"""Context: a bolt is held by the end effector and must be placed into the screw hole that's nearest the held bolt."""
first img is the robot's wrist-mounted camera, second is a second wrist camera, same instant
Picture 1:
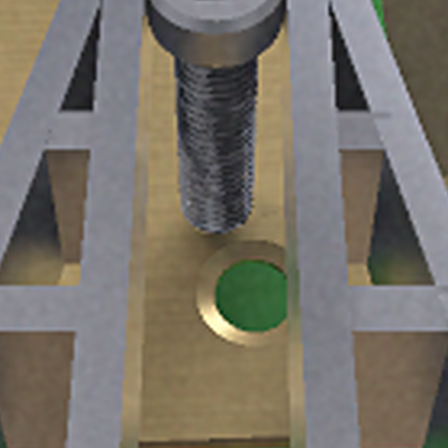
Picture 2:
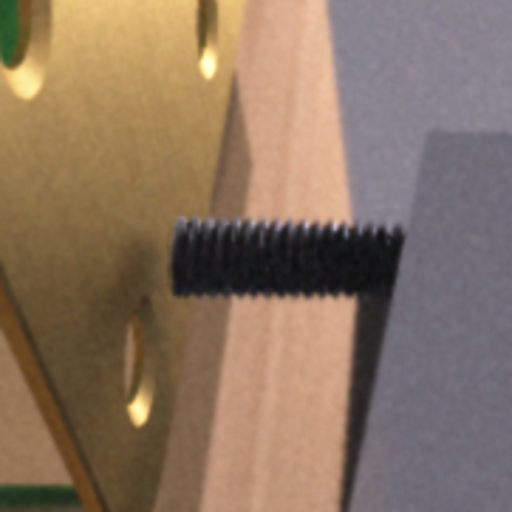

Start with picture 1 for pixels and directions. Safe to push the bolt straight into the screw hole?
Not yet. Shift the bolt 4 mm to the right and 9 mm toward the viewer. Then slide it straight in.
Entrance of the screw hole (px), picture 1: (254, 291)
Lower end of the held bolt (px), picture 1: (216, 203)
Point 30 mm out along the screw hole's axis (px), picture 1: (259, 125)
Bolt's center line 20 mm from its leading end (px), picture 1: (216, 93)
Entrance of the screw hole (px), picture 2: (141, 359)
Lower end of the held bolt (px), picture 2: (175, 257)
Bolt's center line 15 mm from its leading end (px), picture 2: (335, 259)
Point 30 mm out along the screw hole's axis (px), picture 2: (468, 365)
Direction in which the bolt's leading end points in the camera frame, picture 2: [-1.00, -0.02, -0.02]
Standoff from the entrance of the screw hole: 2 mm
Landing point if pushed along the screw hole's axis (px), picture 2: (151, 256)
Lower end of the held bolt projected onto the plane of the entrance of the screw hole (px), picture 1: (216, 214)

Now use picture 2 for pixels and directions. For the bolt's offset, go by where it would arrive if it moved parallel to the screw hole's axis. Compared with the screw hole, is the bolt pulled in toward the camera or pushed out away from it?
Pushed out

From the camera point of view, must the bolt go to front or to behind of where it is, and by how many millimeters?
To front, 2 mm
